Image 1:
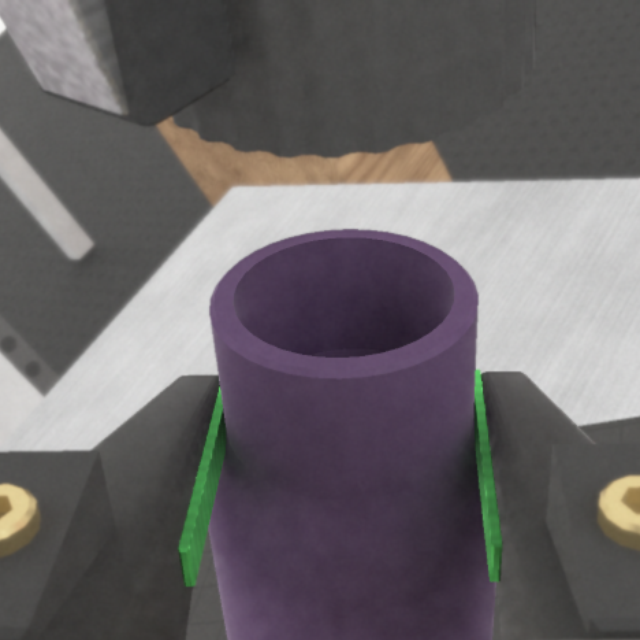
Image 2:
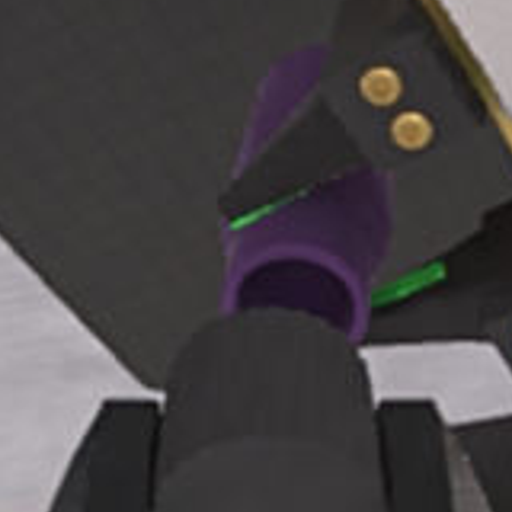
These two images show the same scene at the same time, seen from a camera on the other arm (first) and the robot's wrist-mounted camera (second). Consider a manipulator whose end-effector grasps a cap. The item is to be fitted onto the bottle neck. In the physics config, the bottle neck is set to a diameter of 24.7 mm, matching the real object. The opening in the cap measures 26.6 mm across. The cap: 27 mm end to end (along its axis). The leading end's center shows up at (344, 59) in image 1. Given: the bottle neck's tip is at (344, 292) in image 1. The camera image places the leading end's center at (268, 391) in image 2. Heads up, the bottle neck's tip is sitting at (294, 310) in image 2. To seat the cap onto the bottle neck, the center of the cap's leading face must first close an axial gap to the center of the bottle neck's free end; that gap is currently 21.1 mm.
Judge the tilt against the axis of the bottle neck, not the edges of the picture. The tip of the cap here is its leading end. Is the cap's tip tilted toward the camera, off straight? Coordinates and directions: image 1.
No.
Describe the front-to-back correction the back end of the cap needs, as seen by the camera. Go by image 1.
Leaning away from the camera
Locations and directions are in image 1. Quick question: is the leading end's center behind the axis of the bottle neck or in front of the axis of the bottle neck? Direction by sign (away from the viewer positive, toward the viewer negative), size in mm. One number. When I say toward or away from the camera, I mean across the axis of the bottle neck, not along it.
1.7
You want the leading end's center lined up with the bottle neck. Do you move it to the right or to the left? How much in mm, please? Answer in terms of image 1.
left, 0.9 mm
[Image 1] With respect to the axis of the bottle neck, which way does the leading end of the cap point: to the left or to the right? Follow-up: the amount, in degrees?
right, 4 degrees
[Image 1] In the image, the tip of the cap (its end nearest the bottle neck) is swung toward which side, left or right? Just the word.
right
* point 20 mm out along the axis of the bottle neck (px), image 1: (333, 81)
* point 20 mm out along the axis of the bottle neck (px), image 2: (282, 385)
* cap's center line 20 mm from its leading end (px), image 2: (268, 484)
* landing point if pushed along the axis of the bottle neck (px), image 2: (282, 311)
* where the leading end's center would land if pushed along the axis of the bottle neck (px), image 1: (354, 282)
